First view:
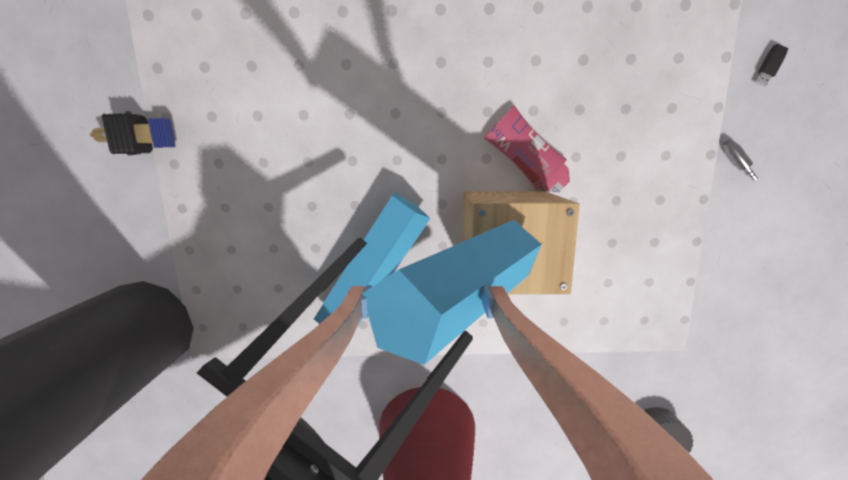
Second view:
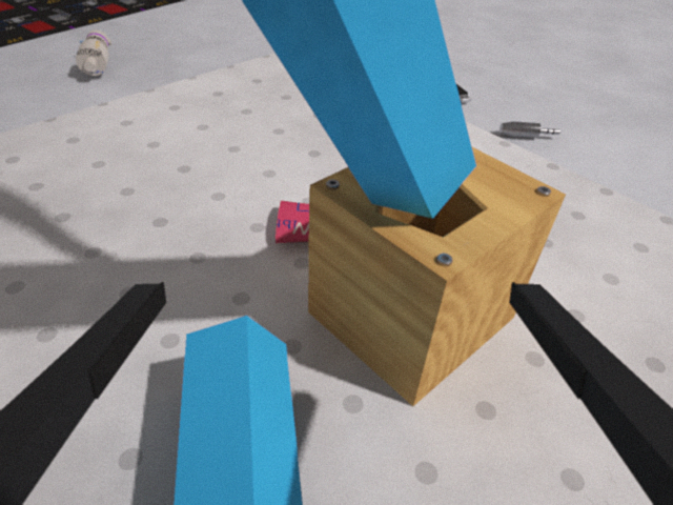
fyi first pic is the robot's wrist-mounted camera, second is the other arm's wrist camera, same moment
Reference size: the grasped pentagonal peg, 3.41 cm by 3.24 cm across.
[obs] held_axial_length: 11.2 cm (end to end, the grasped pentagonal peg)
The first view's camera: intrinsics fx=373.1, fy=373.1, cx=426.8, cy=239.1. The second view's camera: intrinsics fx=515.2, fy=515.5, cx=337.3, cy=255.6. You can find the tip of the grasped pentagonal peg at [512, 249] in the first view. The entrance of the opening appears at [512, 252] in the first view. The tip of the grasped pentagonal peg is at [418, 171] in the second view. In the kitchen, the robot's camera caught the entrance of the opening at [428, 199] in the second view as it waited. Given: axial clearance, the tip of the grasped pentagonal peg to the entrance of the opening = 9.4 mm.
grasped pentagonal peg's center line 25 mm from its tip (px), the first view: [496, 259]
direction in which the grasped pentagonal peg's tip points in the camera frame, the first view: [0.54, -0.19, 0.82]
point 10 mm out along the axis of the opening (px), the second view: [433, 173]
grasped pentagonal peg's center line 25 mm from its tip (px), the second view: [397, 123]
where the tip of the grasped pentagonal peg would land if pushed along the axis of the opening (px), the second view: [414, 195]
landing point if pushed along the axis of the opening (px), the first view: [509, 245]
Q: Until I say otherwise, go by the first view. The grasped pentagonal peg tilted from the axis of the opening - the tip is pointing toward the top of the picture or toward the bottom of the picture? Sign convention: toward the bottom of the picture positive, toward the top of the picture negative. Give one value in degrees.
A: 0.4
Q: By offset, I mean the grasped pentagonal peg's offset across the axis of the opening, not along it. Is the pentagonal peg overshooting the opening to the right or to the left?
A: left
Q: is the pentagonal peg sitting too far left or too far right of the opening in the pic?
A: too far left
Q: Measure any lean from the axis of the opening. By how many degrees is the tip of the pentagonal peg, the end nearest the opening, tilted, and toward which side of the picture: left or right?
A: 32.6° to the right
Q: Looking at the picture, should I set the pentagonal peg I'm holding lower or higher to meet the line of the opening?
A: lower
